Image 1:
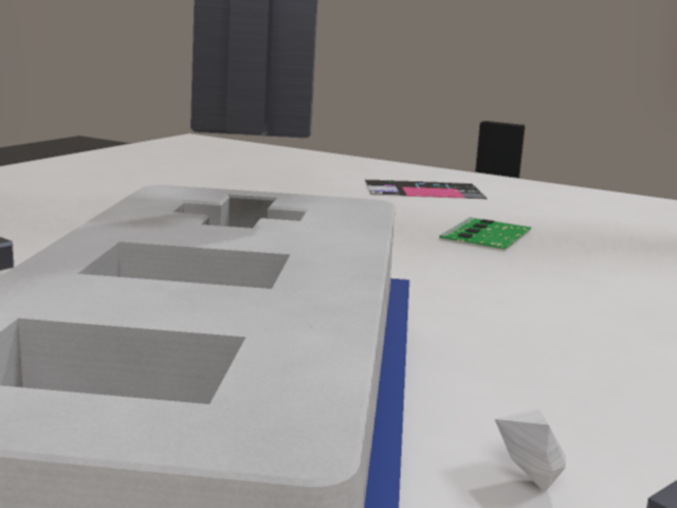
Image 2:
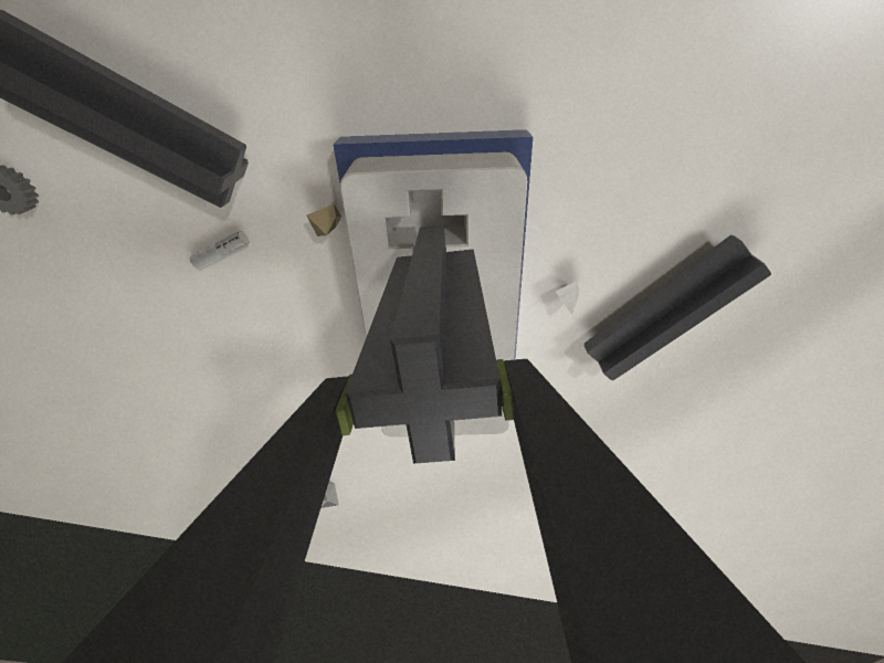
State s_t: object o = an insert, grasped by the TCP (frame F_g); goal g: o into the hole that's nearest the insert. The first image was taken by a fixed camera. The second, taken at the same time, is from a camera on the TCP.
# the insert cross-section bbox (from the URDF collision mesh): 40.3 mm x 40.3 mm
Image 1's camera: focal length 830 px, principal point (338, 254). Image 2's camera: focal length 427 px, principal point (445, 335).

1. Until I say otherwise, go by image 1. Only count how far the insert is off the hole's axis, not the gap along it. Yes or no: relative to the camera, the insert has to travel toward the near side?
No
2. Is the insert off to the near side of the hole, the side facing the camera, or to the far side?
near
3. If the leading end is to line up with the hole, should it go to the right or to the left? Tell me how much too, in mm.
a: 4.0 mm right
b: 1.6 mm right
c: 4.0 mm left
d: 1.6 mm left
c
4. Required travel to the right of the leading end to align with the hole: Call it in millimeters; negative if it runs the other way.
-4.0
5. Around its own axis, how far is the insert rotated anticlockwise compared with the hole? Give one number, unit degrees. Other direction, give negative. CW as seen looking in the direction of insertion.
4
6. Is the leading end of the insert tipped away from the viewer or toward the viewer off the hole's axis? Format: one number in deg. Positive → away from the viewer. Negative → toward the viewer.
-9
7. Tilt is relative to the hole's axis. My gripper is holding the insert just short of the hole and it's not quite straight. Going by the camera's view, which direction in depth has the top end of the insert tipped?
Away from the camera
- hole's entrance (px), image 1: (239, 210)
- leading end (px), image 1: (252, 135)
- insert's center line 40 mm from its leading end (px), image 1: (256, 15)
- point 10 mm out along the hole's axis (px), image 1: (239, 182)
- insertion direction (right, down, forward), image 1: [-0.05, 0.96, 0.28]
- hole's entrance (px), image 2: (426, 231)
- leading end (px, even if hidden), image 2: (436, 263)
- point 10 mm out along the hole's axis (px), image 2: (426, 238)
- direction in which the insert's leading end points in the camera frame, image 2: [0.00, -0.45, 0.90]
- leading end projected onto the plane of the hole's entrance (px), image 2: (436, 242)
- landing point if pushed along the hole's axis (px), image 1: (250, 215)
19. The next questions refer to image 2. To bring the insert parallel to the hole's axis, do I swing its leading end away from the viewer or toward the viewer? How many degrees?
toward, 9°
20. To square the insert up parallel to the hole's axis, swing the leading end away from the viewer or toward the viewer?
toward
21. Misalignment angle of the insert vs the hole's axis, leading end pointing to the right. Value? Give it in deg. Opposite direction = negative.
1
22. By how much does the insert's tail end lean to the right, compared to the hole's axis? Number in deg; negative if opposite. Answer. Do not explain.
-1
